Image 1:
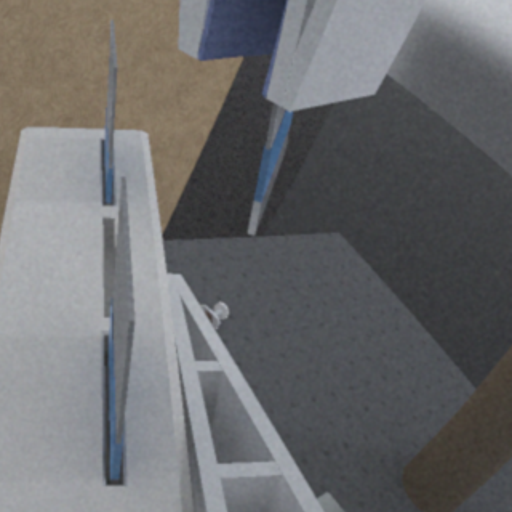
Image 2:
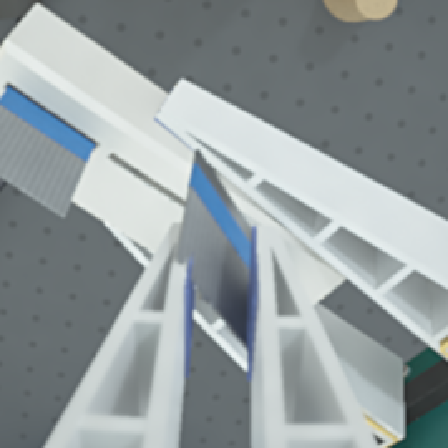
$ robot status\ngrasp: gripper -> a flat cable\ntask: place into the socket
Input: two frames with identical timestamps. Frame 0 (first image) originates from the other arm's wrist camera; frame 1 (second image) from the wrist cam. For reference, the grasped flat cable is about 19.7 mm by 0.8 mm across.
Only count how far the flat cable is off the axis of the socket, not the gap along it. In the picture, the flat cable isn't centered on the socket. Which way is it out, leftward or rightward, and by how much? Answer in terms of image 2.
Rightward, 13.0 mm
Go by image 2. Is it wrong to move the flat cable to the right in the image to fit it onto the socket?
Yes
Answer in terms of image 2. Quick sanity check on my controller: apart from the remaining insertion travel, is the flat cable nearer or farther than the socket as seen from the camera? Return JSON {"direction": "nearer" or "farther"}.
{"direction": "nearer"}
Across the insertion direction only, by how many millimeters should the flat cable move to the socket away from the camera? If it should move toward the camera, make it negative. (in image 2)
+12.8 mm
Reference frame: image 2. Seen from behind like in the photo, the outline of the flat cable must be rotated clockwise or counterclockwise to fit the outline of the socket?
counterclockwise
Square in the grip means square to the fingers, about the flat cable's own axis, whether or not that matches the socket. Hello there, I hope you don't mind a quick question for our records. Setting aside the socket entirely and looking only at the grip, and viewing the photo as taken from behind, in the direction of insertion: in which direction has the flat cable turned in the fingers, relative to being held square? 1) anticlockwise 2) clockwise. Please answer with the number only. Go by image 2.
1
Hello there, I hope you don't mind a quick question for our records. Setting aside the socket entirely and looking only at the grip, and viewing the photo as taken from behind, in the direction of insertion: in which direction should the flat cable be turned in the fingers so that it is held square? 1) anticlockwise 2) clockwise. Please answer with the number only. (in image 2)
2
